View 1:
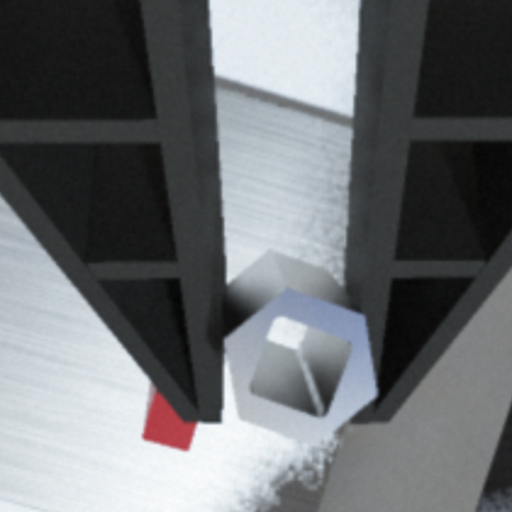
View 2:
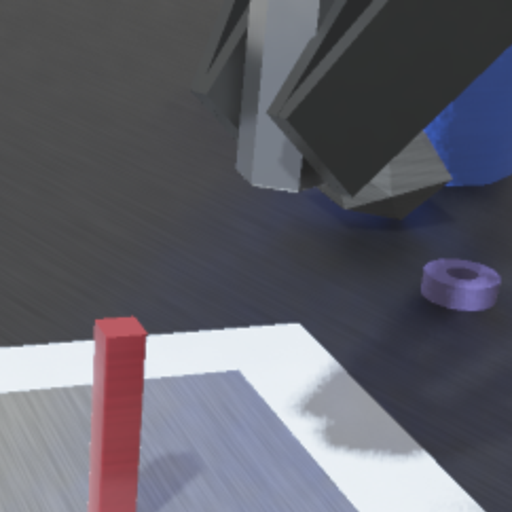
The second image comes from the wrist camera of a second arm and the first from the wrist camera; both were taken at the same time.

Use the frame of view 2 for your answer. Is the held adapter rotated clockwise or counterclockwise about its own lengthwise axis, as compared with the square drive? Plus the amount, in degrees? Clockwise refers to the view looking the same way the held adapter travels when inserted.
clockwise, 4°

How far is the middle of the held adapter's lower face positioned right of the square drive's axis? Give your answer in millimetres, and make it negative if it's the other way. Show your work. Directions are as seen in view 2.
Leading end at (281, 177), square drive at (120, 326)
Gap along the axis ≈ 23.9 mm
Pushed straight on, it lands at (263, 333)
Its miss has a component of 143.0 px right
Scale that way ≈ 6.69 px/mm
Offset = 143.0 / 6.69 = 21.4 mm
Final answer: 21.4

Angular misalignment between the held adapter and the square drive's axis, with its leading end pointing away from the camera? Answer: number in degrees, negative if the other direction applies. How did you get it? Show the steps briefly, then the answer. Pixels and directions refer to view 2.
If it were straight, the held adapter would be seen about 72° from end-on
It's seen about 73° from end-on
Its tail end leans 73 - 72 = 1° away from the camera, so its leading end points towards the camera
Final answer: -1

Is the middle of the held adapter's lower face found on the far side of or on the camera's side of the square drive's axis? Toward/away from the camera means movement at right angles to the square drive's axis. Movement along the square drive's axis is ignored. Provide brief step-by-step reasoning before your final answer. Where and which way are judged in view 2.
View 2: leading end at (281, 177), square drive at (120, 326)
View 1: leading end at (279, 309), square drive at (172, 423)
Let g be the gap along the axis, d the offset away from view 2's camera, and s the offset to the right in view 2
s ≈ 21.4 mm
In view 2 it looks 22.1 mm out along the axis: 0.91 g + 0.42 d - 0.03 s = 22.1
In view 1 it looks 10.7 mm across the axis (right is positive): -0.81 d + 0.58 s = 10.7
Solving: g = 24.0 mm, d = 2.1 mm
Final answer: far side
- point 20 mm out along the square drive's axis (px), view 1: (169, 466)
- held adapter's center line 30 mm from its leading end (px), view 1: (299, 363)
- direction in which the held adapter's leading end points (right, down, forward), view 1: [-0.04, -0.15, 0.99]
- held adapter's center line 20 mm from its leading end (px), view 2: (297, 28)
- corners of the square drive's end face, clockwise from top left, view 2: (94, 319), (134, 316), (147, 334), (106, 337)
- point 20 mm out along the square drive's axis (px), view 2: (127, 195)
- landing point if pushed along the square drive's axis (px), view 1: (266, 280)
